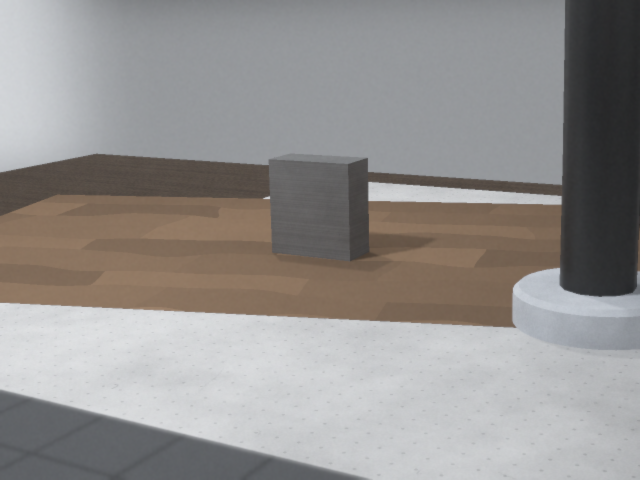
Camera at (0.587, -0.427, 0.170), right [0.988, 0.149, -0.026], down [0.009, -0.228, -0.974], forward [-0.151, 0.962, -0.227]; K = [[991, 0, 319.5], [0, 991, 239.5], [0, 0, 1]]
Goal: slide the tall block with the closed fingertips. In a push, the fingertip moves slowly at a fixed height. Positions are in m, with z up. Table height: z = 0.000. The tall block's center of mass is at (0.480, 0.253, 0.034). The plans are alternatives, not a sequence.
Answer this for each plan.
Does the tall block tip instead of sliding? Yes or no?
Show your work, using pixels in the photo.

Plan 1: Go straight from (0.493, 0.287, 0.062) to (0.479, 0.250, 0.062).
Center of mass: (319, 205)
Path: (342, 158) to (315, 166)
The push is 0.062 m up, and the edge of the base is 0.015 m past the center of mass.
Tipping takes table friction over about 0.2, and most tables have more.
Answer: Yes

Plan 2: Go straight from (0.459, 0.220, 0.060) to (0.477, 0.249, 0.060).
Center of mass: (319, 205)
Path: (280, 177) to (313, 170)
The push is 0.060 m up, and the edge of the base is 0.016 m past the center of mass.
Tipping takes table friction over about 0.3, and most tables have more.
Answer: Yes

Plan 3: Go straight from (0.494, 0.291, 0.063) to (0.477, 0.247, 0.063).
Center of mass: (319, 205)
Path: (344, 157) to (312, 166)
The push is 0.063 m up, and the edge of the base is 0.015 m past the center of mass.
Tipping takes table friction over about 0.2, and most tables have more.
Answer: Yes
